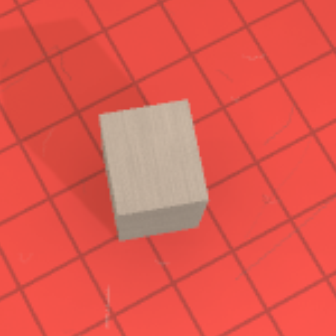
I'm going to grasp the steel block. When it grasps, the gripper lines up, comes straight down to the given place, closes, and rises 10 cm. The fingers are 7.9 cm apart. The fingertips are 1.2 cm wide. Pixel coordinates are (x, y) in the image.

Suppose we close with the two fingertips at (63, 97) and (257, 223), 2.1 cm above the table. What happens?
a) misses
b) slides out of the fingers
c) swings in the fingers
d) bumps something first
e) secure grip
e
